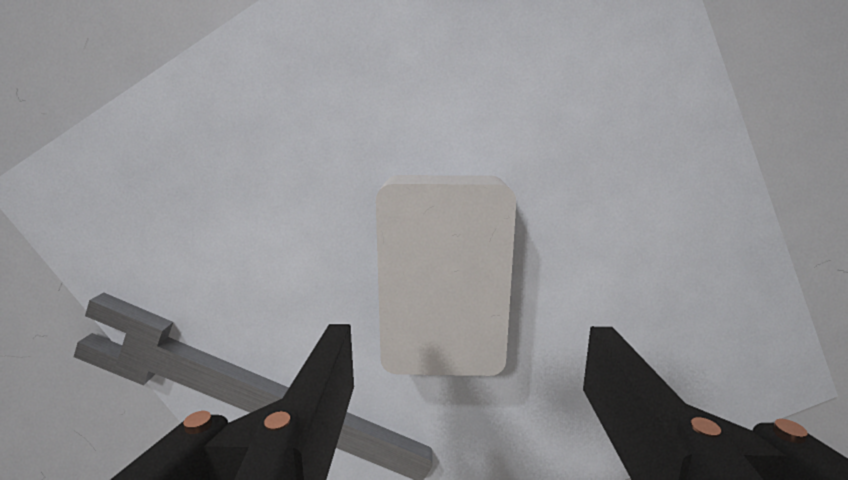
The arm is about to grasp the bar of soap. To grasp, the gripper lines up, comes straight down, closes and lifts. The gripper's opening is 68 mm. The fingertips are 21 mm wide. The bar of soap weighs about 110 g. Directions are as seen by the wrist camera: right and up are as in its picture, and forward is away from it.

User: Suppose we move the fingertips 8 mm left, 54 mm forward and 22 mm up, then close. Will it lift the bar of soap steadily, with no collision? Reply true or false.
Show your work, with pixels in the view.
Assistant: Open fingertips: (355, 268) and (518, 269)
Their height above the table: 30 mm
Way in: clear.
Between the pads: nothing. They close 4 mm short of it.
Answer: false

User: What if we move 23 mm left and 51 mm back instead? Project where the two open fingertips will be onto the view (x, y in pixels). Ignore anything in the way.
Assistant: (169, 438) and (566, 444)

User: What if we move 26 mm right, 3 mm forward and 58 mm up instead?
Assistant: (441, 159) and (671, 159)
